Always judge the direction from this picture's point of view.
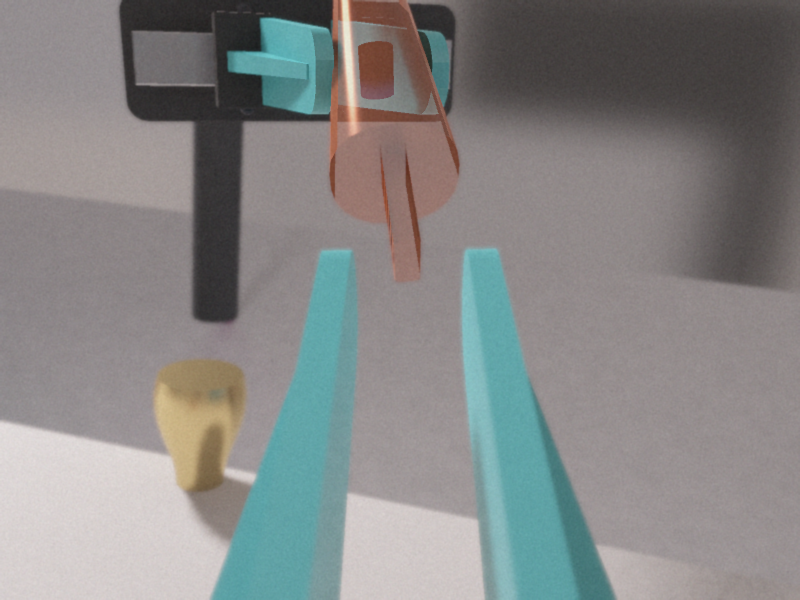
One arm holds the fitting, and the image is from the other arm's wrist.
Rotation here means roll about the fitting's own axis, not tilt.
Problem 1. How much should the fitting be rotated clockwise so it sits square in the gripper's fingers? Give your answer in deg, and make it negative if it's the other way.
11
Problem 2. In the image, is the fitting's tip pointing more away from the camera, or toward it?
Toward
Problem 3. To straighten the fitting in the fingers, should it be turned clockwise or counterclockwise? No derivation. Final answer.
Clockwise
